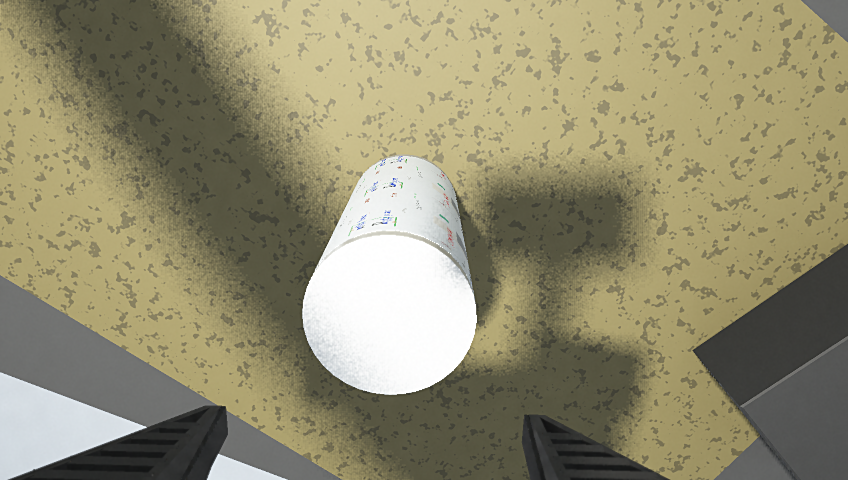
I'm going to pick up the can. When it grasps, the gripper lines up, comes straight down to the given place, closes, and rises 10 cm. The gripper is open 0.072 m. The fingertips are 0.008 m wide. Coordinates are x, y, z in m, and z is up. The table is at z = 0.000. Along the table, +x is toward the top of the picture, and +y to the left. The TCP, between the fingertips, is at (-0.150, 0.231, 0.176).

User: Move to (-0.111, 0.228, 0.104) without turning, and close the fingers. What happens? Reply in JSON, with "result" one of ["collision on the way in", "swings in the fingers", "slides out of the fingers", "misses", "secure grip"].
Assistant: {"result": "slides out of the fingers"}

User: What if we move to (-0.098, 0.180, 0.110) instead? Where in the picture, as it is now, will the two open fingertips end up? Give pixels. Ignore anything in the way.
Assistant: (434, 158) and (659, 164)
